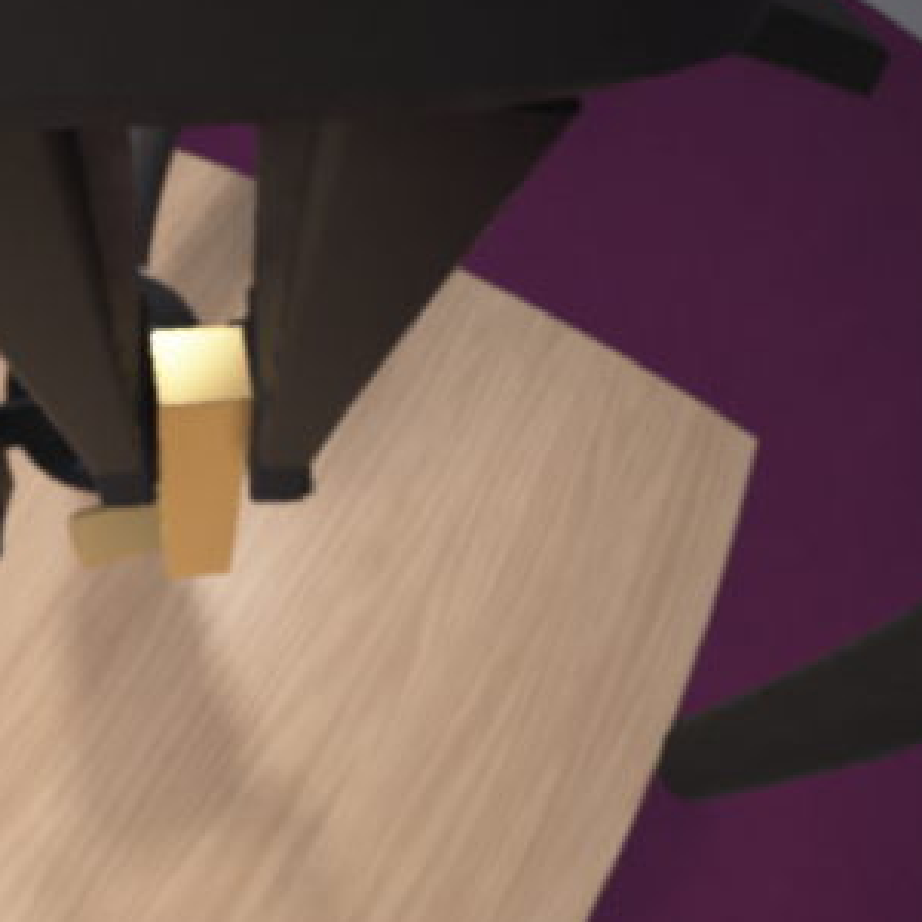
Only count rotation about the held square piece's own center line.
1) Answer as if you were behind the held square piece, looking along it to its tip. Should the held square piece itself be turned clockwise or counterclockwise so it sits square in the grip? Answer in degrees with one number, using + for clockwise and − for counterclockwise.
5.0
